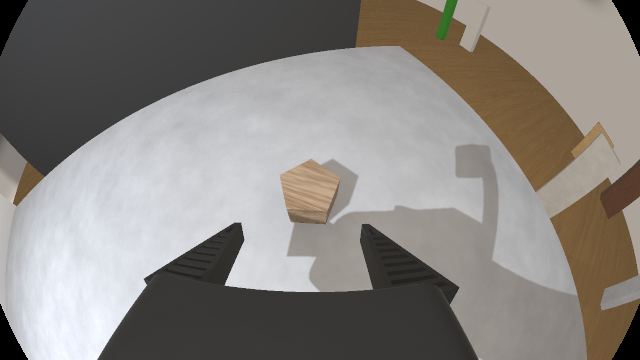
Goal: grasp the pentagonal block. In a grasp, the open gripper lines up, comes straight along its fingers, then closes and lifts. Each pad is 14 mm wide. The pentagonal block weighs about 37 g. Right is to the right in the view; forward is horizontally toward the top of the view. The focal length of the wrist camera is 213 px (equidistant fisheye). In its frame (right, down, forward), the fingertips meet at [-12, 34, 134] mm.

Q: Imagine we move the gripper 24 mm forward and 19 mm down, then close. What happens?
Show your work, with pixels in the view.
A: Open fingertips: [254, 209] and [353, 210]
Their height above the table: 39 mm
Way in: clear.
Between the pads: nothing. They close 6 mm short of it.
Answer: The fingers miss it, and close on air.

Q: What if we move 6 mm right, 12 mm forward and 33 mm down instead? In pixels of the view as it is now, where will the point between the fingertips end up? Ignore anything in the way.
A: [311, 231]

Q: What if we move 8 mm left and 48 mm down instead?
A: [295, 248]
